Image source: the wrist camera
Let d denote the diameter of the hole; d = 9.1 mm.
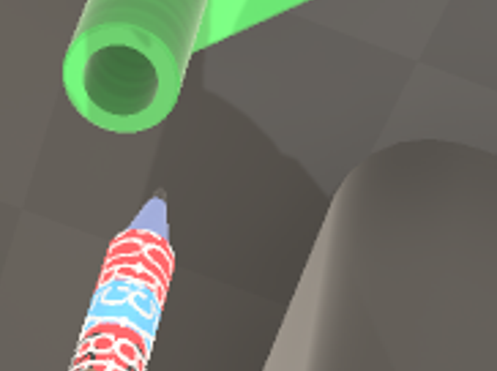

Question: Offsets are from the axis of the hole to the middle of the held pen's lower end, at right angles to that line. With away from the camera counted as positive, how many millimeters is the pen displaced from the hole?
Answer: 3 mm

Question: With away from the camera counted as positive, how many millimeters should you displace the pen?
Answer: -3 mm

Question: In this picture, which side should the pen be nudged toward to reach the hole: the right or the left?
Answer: It should be nudged toward the left.

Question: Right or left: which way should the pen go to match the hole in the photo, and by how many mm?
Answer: Left, 8 mm

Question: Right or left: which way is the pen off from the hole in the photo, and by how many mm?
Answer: Right, 8 mm
